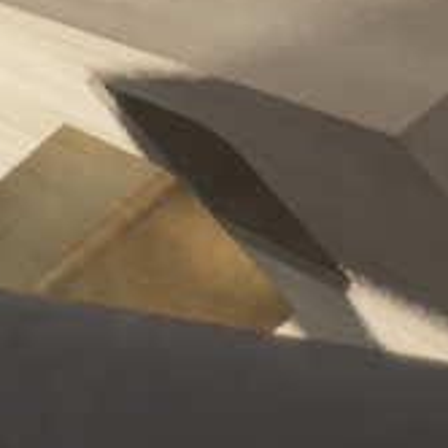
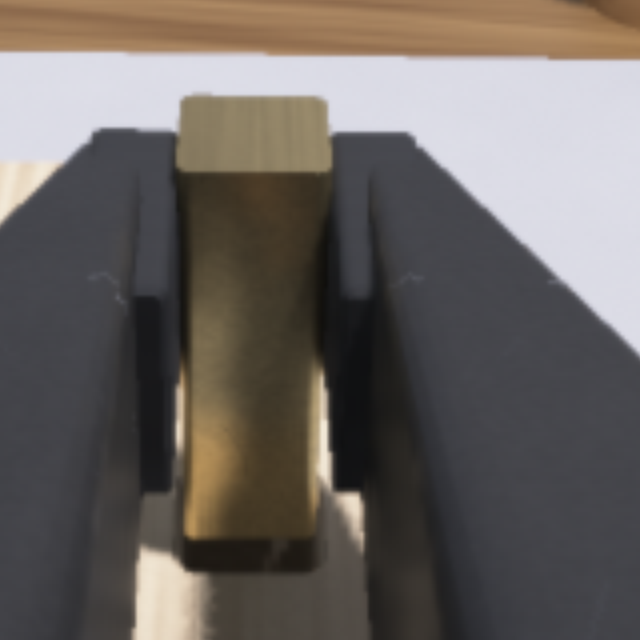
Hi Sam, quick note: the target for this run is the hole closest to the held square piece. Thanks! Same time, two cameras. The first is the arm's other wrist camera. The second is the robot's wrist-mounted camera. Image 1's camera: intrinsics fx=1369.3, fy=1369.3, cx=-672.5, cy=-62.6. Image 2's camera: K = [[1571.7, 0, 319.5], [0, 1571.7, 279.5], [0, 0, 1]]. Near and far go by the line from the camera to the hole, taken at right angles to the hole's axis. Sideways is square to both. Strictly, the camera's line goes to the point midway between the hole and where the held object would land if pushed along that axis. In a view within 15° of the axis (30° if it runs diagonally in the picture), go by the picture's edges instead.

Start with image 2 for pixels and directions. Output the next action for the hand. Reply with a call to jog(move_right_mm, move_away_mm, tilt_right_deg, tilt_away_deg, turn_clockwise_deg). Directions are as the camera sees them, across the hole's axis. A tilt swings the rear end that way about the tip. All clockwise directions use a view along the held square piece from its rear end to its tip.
jog(0.0, -0.3, 0, 0, 0)
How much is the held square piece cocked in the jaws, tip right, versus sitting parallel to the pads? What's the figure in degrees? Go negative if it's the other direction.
0.1
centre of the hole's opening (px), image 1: [213, 182]
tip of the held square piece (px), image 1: [172, 213]
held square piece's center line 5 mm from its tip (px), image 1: [103, 272]
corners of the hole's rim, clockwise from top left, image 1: [85, 81], [218, 134], [361, 298], [209, 222]
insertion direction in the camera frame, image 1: [0.73, -0.68, -0.07]
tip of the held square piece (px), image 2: [250, 492]
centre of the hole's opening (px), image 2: [250, 518]
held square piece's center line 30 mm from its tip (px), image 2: [253, 195]
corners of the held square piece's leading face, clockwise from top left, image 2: [187, 449], [312, 449], [316, 538], [183, 538]
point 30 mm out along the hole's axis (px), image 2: [254, 228]
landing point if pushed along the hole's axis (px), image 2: [249, 515]
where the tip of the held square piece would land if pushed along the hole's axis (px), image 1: [210, 180]
